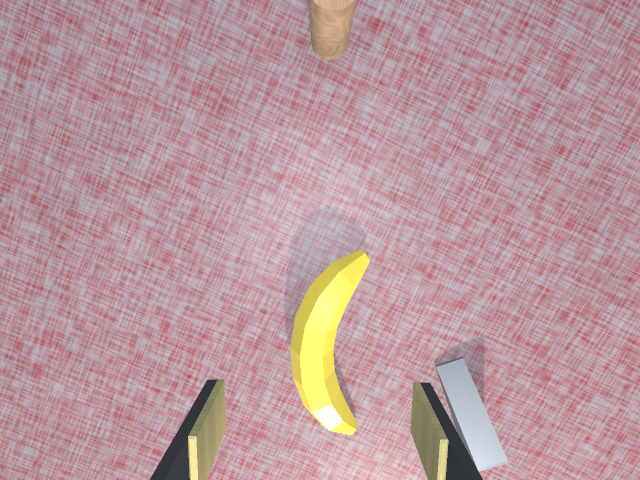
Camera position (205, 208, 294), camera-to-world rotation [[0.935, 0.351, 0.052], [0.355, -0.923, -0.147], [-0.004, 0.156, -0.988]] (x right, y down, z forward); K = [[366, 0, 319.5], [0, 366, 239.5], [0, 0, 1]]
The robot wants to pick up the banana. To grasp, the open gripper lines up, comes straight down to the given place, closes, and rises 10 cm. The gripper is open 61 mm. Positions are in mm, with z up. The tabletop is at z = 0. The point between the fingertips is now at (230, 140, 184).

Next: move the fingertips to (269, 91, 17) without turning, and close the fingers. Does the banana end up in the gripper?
No

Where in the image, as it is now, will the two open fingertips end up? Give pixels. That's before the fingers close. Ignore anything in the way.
(306, 348) and (382, 349)

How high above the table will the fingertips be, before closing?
17 mm
